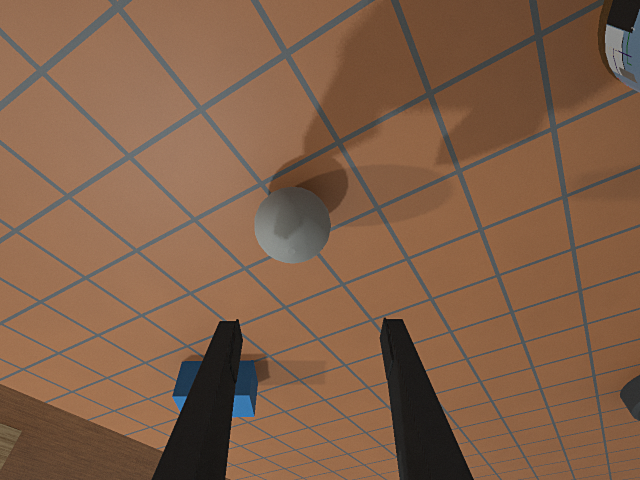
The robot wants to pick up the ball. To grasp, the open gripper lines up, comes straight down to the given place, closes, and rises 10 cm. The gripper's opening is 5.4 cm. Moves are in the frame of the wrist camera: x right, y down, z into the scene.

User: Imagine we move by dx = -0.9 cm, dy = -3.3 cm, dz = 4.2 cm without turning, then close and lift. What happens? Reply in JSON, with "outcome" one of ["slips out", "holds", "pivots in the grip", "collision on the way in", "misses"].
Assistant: {"outcome": "holds"}

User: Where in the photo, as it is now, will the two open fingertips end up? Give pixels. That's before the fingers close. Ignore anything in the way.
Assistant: (240, 241) and (349, 241)

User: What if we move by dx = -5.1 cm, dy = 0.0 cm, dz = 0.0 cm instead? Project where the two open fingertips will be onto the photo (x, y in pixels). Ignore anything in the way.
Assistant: (108, 329) and (249, 327)

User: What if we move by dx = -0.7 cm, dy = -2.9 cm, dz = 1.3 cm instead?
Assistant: (230, 252) and (359, 251)

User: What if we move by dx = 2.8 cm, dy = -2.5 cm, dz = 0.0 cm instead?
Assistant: (313, 263) and (453, 262)

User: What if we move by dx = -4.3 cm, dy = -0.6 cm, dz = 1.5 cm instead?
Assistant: (145, 307) and (274, 305)
